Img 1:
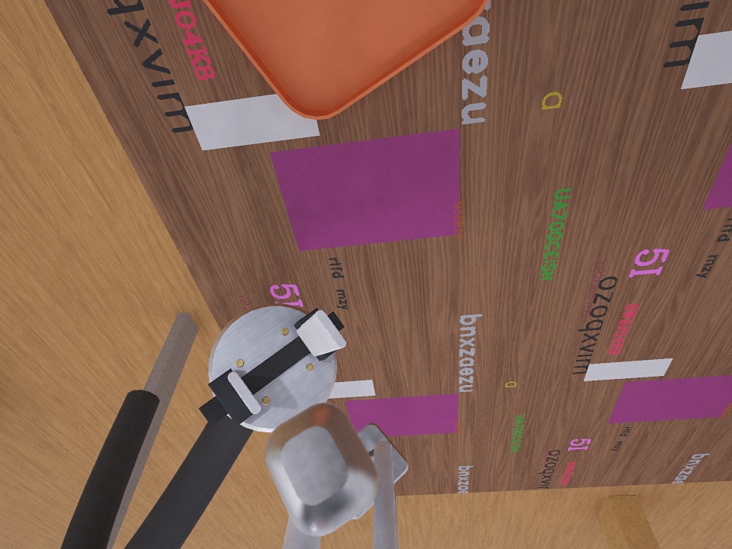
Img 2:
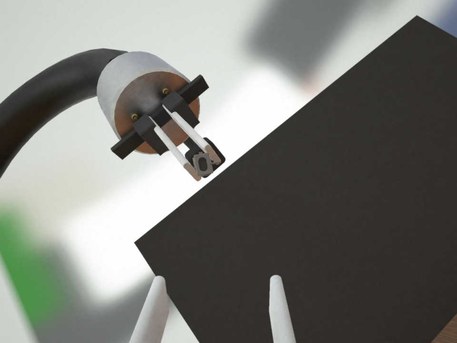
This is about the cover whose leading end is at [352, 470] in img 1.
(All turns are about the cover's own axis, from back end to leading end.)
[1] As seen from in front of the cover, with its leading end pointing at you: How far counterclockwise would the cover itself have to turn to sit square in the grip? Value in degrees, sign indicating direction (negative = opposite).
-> 30

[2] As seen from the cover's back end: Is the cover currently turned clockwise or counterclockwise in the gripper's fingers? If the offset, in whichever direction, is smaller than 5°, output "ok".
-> counterclockwise

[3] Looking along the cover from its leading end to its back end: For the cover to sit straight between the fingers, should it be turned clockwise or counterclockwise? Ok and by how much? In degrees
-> counterclockwise, 30°
